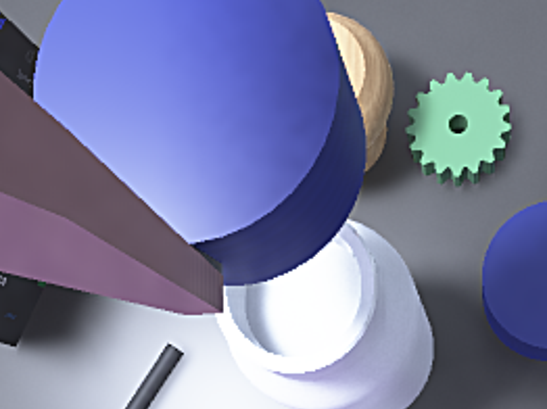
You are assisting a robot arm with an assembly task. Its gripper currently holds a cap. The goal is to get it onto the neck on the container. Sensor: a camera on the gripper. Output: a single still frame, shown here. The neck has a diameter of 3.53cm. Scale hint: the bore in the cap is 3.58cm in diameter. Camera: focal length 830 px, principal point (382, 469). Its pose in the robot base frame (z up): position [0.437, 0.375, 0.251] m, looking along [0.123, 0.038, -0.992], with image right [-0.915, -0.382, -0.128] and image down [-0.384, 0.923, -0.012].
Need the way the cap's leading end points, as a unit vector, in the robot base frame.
[0.00, 0.00, -1.00]
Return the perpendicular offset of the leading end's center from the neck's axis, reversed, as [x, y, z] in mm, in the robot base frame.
[-2.3, 10.2, 0.0]
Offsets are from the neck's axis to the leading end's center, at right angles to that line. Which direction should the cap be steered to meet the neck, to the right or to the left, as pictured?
It should be steered to the left.
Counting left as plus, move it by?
1.8 mm
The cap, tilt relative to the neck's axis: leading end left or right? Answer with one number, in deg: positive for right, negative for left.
0
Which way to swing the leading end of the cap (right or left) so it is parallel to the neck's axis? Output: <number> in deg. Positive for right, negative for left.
0
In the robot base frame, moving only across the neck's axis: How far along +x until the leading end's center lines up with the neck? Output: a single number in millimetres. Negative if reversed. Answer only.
-2.3
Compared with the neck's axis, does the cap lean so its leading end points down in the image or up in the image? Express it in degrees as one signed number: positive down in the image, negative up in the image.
0
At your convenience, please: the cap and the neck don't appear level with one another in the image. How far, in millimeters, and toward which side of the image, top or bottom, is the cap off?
Toward the top, 10.3 mm
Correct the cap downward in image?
Yes
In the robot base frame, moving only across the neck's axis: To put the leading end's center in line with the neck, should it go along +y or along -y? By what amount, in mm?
+y, 10.2 mm
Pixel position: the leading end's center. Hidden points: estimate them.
(237, 156)
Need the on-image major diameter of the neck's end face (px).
163 px
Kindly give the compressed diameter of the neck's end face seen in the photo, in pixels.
156 px
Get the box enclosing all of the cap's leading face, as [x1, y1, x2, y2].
[115, 27, 365, 285]
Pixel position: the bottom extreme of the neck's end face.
(292, 369)
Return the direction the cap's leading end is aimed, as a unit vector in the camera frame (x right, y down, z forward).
[0.13, 0.01, 0.99]
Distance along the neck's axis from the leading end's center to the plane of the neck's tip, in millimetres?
44.0 mm
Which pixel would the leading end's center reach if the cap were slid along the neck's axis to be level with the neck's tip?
(301, 238)
